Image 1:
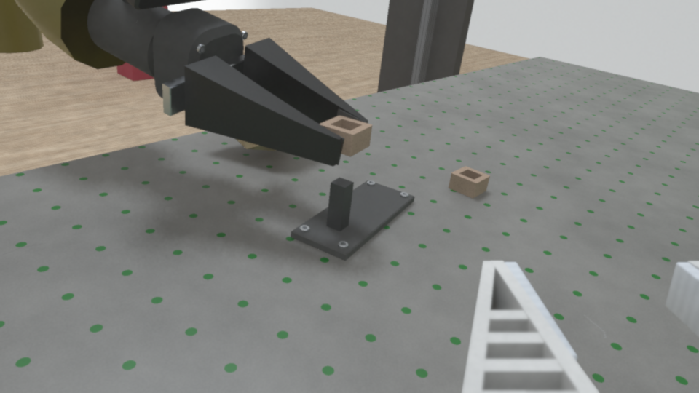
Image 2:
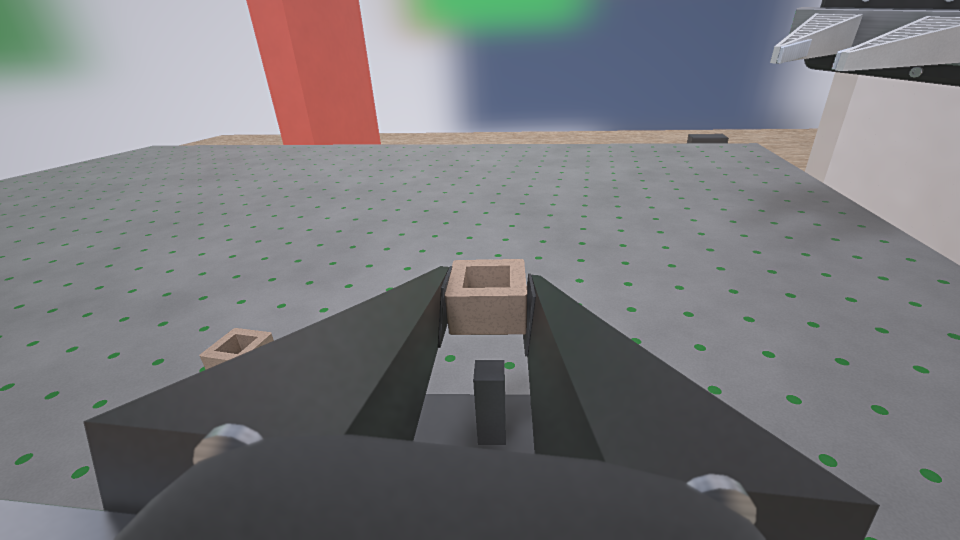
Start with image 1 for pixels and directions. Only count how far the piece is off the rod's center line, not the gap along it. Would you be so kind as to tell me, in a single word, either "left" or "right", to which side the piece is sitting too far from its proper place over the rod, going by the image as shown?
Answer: left

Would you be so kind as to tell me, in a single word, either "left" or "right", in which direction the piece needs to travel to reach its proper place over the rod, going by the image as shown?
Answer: right
